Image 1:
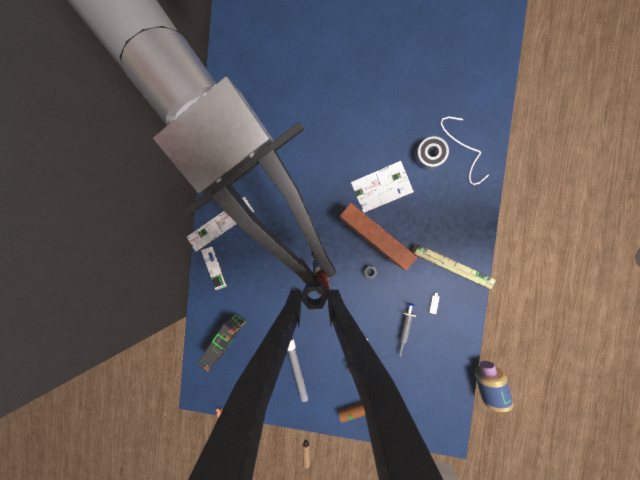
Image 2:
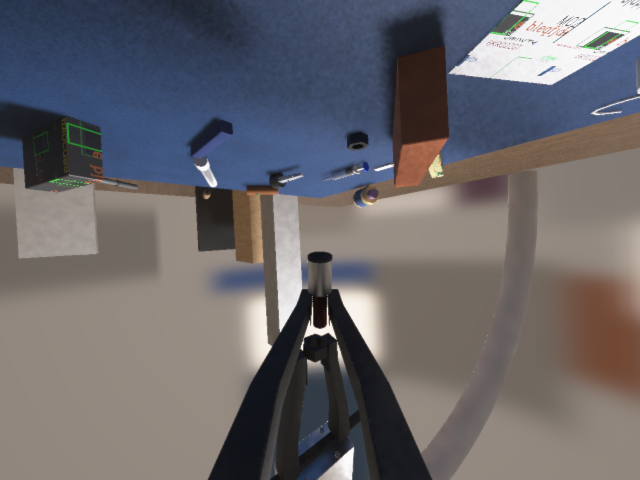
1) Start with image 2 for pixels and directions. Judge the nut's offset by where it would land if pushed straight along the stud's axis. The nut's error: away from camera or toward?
Toward the camera.
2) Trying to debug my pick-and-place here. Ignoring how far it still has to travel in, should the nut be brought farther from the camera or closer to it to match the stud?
Farther
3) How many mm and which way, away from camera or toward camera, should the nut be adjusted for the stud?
7.3 mm away from the camera.
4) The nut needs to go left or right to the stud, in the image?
Right
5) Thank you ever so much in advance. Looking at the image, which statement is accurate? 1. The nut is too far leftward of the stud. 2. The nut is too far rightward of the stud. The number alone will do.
1
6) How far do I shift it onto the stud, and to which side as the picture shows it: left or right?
4.0 mm to the right
